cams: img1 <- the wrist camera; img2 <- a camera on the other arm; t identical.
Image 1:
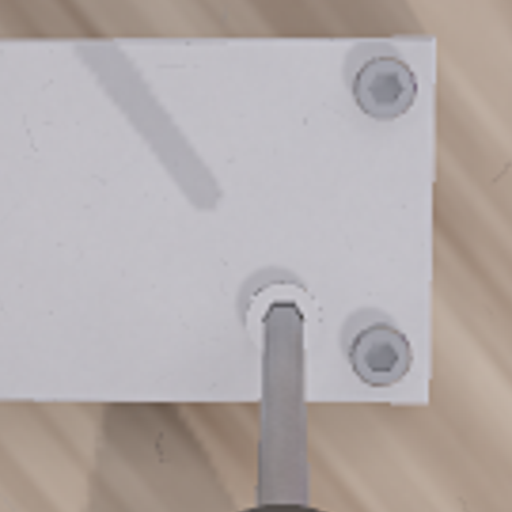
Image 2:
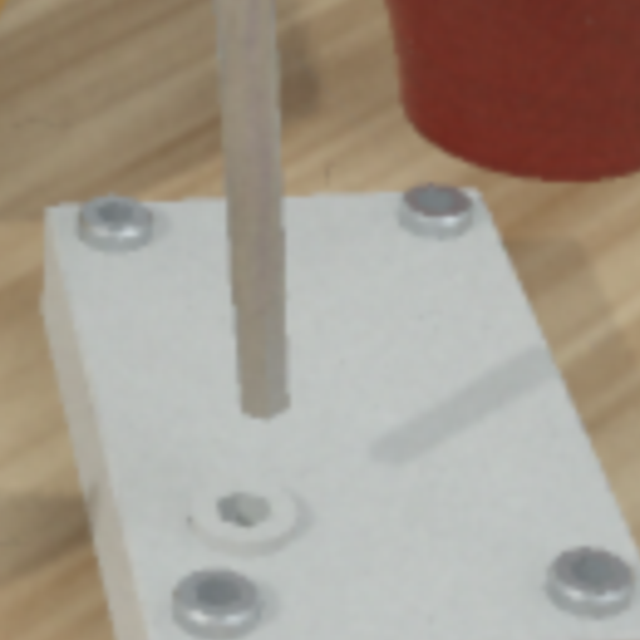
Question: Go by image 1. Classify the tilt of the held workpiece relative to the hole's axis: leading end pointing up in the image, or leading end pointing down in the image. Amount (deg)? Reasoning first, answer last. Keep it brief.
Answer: Leading end at x=283, y=323
50 mm back along its center line: x=283, y=456
If it were straight, that would be at x=282, y=392
The difference has a component of 64.6 px down in the image
At about 11.71 px/mm, that's 64.6 / 11.71 = 5.5 mm
Its tail end leans asin(5.5 / 50) = 6° that way, so its leading end points up in the image
=> 6 degrees up

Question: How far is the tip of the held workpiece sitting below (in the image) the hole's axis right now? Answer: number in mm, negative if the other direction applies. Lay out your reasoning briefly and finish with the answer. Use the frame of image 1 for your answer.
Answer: Leading end at x=283, y=323, hole at x=283, y=320
Gap along the axis ≈ 9.8 mm
Pushed straight in, it lands at x=283, y=312
Its miss has a component of 7.9 px up in the image
Scale that way ≈ 8.98 px/mm
Offset = 7.9 / 8.98 = 0.9 mm
=> -0.9
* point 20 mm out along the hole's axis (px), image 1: x=283, y=343
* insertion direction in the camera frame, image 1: [0.07, -0.18, 0.98]
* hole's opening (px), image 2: x=244, y=509
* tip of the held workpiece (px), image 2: x=264, y=406
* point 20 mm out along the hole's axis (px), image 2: x=262, y=295
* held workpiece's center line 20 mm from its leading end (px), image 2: x=253, y=184
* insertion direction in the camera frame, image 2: [-0.05, 0.78, 0.62]
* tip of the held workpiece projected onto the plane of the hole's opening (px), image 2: x=255, y=509

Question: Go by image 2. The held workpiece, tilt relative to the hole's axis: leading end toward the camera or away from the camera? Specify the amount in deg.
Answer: 1 degree away

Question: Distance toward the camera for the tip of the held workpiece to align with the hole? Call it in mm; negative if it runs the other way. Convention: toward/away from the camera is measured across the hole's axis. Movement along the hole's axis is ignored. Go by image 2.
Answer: 0.2

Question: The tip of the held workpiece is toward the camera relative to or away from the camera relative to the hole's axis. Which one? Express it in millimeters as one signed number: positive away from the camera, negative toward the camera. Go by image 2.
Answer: 0.2
